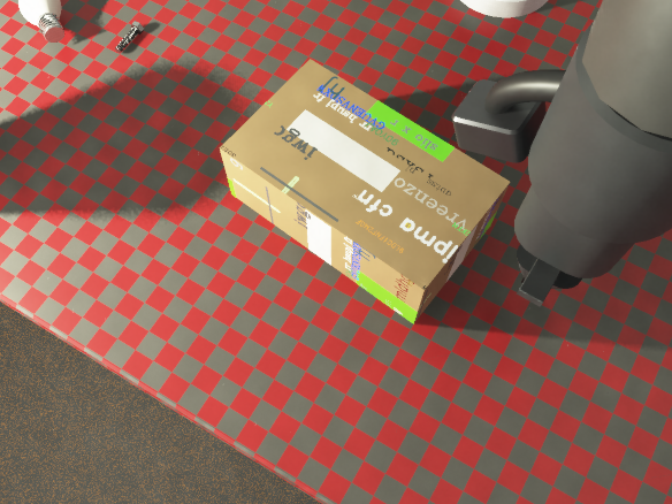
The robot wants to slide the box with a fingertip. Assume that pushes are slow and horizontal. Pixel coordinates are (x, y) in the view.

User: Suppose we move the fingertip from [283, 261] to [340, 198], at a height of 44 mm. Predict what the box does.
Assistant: It slides along with almost no turn.
